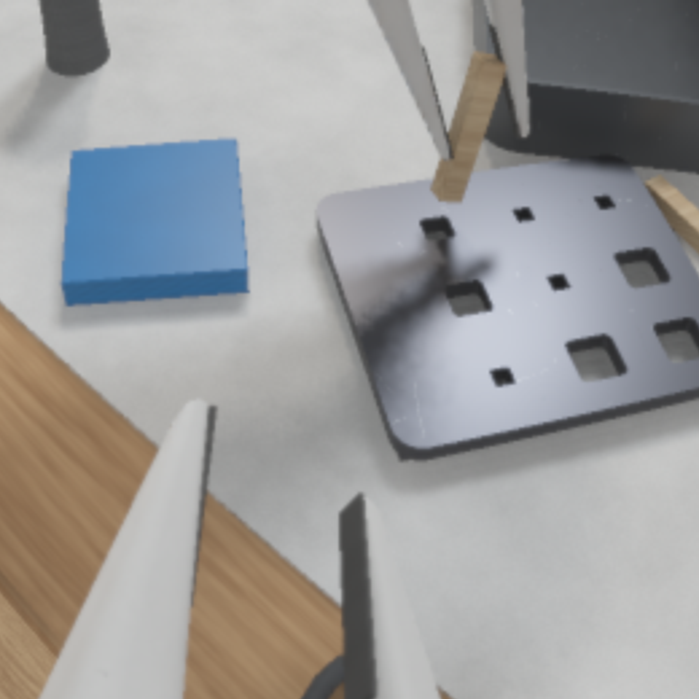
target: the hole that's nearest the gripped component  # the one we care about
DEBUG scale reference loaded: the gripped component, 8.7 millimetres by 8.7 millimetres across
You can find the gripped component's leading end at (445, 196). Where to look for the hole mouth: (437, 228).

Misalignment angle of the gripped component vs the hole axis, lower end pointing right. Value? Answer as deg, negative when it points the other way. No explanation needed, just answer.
-9
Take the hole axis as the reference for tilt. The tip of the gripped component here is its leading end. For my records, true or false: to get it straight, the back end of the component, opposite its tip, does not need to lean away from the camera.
True
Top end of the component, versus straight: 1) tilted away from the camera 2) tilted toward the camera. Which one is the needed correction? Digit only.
2
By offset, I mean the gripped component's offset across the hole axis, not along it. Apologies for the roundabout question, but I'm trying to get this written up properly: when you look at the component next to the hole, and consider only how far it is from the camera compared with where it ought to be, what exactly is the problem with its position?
It's too far from the camera
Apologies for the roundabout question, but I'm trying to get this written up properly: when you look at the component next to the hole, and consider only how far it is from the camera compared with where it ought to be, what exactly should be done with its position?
Move it closer to the camera
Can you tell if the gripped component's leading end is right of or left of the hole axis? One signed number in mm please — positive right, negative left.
1
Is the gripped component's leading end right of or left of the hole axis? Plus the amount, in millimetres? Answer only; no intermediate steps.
1 mm right
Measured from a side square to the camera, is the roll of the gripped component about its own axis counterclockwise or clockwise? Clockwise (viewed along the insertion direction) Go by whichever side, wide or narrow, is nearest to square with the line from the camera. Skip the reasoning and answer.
Counterclockwise
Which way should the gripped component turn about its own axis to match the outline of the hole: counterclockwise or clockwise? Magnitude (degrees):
Hard to tell from this view: somewhere between 6 degrees clockwise and 27 degrees counterclockwise. I'd look again from closer, or from another side.
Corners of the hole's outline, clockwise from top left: (419, 220), (446, 215), (455, 236), (428, 240)
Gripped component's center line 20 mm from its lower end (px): (463, 140)
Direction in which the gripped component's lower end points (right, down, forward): [-0.22, 0.80, 0.56]
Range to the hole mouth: 33.7 cm
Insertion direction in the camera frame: [-0.02, 0.61, 0.79]
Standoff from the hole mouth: 10 mm
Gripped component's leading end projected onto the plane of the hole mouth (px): (442, 218)
